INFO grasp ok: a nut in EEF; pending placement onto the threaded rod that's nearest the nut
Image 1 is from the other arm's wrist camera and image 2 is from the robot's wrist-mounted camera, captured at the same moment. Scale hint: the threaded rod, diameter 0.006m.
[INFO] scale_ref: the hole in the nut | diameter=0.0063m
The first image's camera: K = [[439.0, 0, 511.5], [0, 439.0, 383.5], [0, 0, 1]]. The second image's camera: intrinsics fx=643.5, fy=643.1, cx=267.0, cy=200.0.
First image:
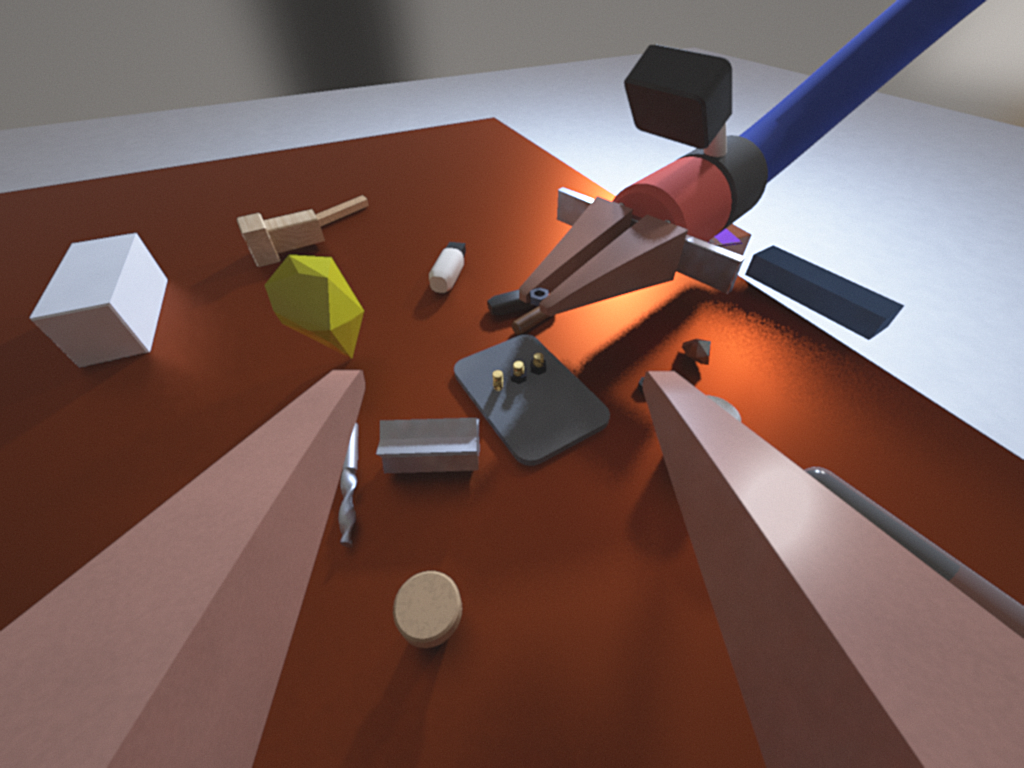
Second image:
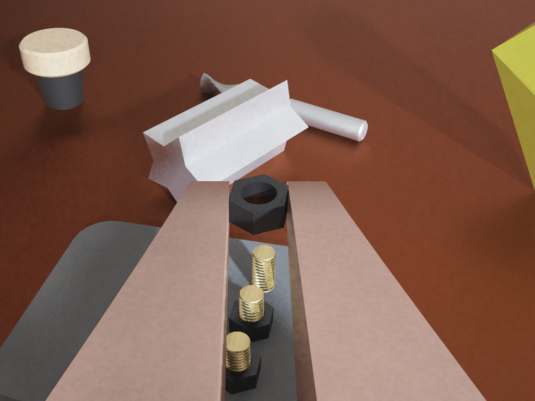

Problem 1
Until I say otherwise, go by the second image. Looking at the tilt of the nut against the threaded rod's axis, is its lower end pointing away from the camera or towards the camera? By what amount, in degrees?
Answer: Away, 1°

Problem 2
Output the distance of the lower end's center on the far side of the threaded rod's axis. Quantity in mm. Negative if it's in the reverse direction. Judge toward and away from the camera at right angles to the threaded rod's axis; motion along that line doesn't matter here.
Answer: -3

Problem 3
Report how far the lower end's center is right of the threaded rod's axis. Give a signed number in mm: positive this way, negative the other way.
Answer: 4
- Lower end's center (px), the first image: (538, 301)
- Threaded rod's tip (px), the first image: (538, 355)
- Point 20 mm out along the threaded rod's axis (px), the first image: (540, 330)
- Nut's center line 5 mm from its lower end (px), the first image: (539, 293)
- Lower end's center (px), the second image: (259, 215)
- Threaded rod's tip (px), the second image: (237, 341)
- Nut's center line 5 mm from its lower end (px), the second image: (258, 193)
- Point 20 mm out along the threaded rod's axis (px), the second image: (236, 273)
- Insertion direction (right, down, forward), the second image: [-0.02, 0.79, 0.61]
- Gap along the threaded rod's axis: 37 mm
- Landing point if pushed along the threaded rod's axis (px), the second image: (256, 350)
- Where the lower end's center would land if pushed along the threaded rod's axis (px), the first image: (536, 350)
